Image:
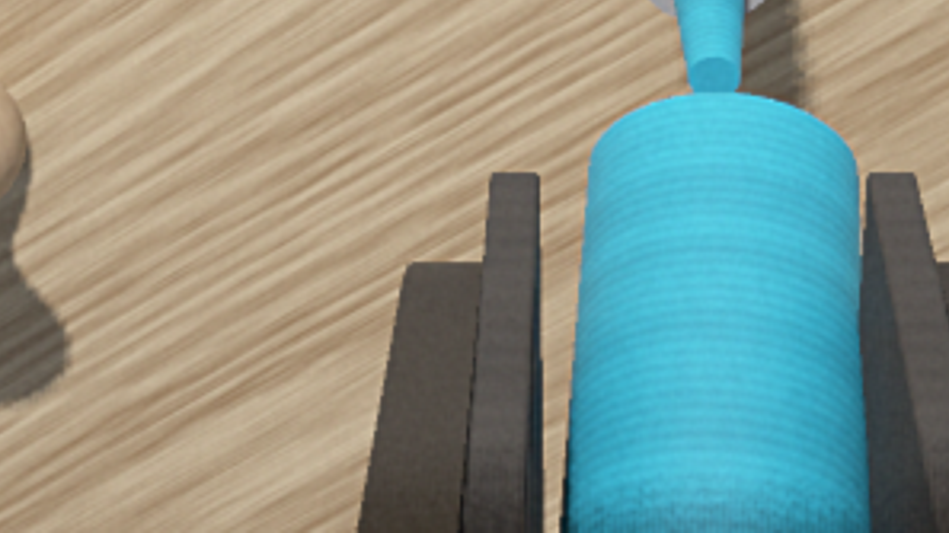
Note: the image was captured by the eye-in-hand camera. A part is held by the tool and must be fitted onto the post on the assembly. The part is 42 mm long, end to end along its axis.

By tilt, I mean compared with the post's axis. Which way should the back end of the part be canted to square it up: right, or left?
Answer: It should be canted right.
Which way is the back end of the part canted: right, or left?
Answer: It's canted left.
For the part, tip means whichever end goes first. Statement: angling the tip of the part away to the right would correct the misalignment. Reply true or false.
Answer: false
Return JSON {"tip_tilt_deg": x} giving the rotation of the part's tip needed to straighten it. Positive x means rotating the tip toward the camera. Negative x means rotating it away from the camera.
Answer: {"tip_tilt_deg": -16}
